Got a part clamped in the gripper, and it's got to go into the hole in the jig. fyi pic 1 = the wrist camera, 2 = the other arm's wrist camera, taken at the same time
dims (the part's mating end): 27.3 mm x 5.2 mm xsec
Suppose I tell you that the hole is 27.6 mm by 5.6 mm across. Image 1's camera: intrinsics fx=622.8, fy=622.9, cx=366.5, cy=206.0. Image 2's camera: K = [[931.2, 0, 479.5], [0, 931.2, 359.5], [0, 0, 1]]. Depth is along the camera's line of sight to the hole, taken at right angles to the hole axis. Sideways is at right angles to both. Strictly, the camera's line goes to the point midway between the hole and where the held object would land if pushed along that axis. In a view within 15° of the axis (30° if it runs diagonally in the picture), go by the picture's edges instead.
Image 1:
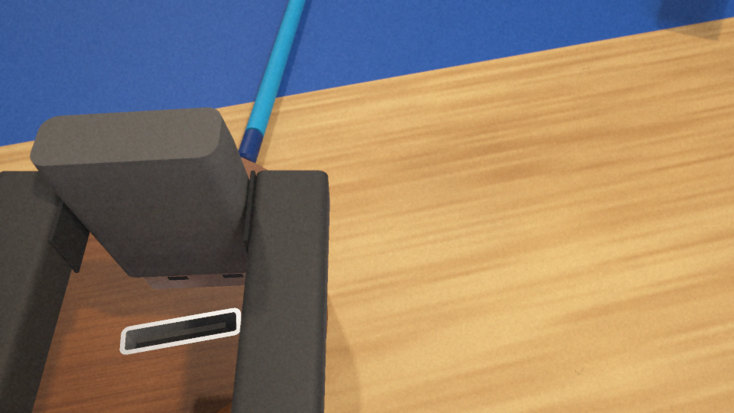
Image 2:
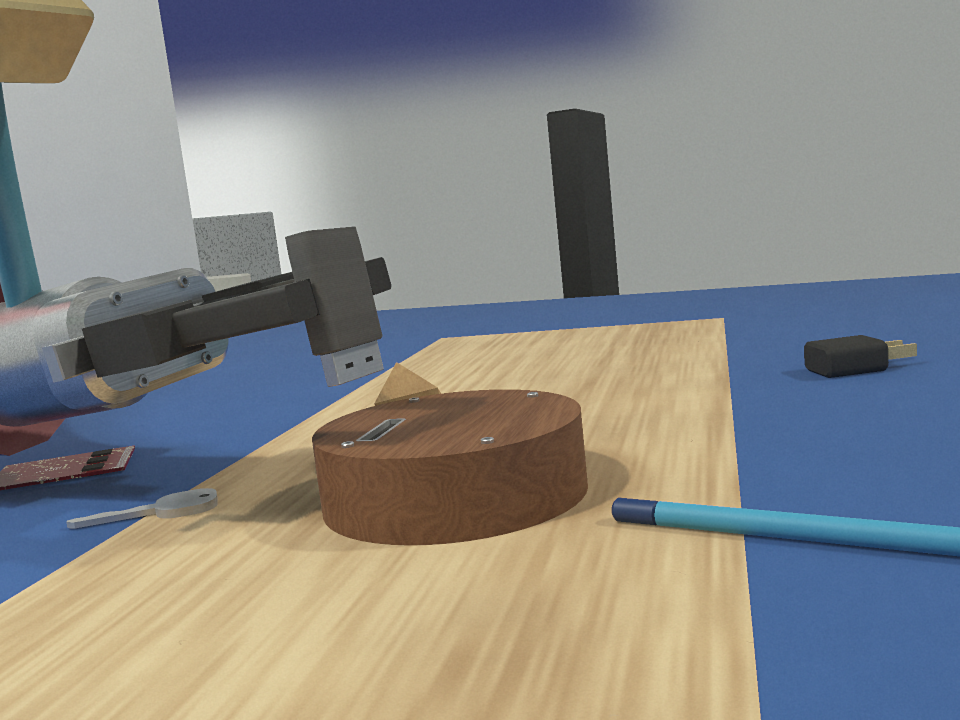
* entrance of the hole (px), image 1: (181, 330)
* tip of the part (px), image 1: (213, 276)
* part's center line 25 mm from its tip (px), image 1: (177, 218)
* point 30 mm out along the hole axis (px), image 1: (143, 260)
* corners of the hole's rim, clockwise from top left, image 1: (126, 331), (235, 311), (236, 330), (124, 350)
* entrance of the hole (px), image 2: (381, 429)
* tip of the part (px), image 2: (356, 378)
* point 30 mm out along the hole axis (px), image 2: (371, 345)
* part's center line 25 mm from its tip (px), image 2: (339, 305)
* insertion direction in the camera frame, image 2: [0.11, 0.98, 0.17]
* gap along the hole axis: 21.4 mm
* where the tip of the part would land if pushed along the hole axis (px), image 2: (364, 439)
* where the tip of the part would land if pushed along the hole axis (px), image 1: (233, 324)
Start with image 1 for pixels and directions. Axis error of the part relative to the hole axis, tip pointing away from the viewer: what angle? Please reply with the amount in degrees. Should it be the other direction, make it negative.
6
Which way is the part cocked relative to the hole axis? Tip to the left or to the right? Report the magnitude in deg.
5° right
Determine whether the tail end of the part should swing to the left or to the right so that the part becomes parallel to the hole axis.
right
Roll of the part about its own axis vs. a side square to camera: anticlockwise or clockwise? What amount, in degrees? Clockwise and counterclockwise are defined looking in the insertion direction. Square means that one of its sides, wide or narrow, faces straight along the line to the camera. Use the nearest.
34° clockwise
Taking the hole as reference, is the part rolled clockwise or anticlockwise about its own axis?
clockwise
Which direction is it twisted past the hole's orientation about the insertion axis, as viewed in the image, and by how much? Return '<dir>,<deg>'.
clockwise,10
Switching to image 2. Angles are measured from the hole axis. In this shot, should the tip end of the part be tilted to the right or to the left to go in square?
It should be tilted to the left.
